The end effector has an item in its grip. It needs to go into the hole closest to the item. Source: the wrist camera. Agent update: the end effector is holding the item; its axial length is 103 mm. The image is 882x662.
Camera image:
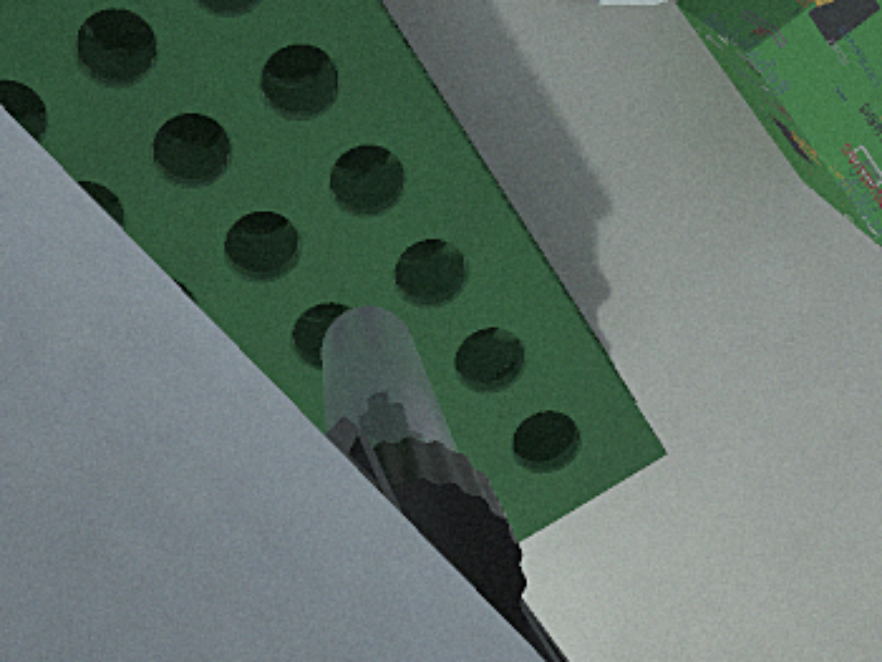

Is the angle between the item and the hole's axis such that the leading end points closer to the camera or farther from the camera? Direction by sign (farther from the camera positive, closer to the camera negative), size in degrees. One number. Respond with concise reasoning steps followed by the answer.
If it were straight, the item would be seen about 31° from end-on
It's seen about 13° from end-on
Its back end leans 31 - 13 = 18° closer to the camera, so its leading end points farther from the camera
=> 18
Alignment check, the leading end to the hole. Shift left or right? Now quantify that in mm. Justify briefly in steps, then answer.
Leading end at (367, 350), hole at (367, 180)
Gap along the axis ≈ 77.8 mm
Pushed straight in, it lands at (327, 184)
Its miss has a component of 39.9 px left
Scale that way ≈ 4.23 px/mm
Offset = 39.9 / 4.23 = 9.4 mm
=> 9.4 mm right
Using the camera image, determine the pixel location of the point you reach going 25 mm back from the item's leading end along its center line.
(375, 385)
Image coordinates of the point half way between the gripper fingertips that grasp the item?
(414, 522)
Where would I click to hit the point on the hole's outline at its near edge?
(358, 147)
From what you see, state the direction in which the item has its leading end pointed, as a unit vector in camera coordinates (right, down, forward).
[-0.05, -0.01, 1.00]
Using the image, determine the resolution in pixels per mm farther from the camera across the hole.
3.9
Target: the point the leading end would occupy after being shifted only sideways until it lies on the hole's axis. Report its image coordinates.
(421, 345)
